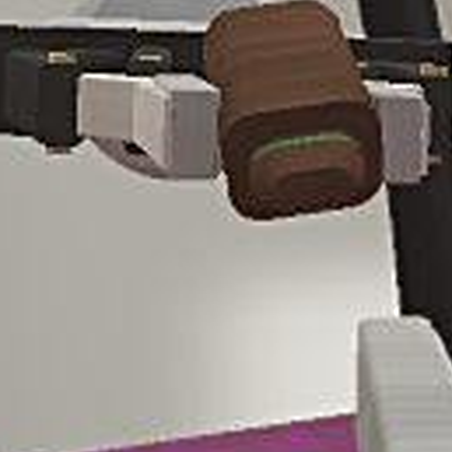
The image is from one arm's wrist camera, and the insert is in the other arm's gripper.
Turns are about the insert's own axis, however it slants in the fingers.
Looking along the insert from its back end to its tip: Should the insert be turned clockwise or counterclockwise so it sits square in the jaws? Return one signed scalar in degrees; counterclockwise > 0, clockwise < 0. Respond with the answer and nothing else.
11
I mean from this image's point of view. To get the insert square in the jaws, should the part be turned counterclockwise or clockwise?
Clockwise
